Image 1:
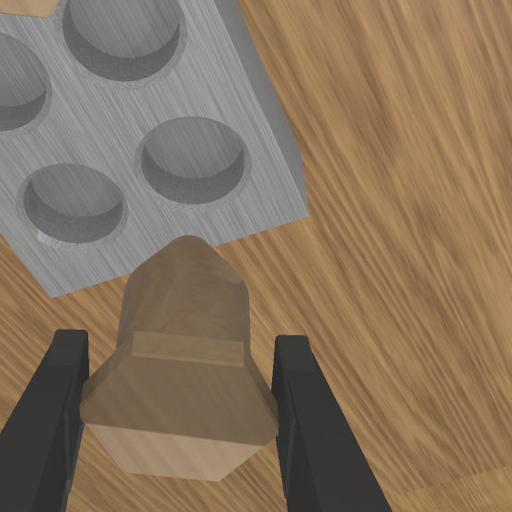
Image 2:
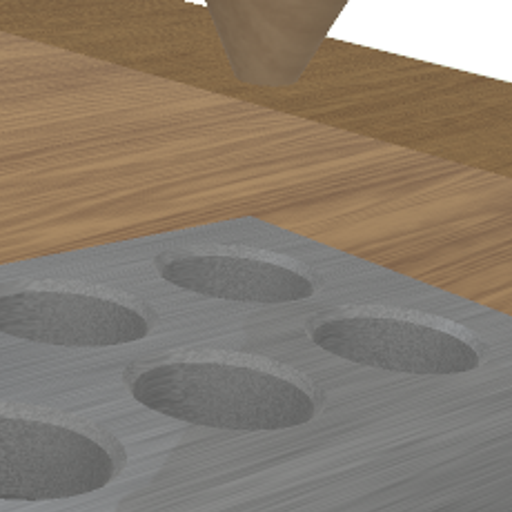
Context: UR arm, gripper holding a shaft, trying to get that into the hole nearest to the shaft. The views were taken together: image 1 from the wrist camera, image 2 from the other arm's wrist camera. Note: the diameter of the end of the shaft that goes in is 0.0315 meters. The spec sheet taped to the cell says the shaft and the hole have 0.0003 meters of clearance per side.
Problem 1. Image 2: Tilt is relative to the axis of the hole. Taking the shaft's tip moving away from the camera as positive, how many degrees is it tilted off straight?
2.0°
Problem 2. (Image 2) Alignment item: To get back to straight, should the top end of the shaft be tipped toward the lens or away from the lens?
The top end should be tipped 2.0° away from the lens.
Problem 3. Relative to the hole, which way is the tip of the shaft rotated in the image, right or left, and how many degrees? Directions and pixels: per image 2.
Right, 2.3 degrees
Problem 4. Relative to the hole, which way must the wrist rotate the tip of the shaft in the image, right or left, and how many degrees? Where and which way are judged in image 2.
Left, 2.3 degrees
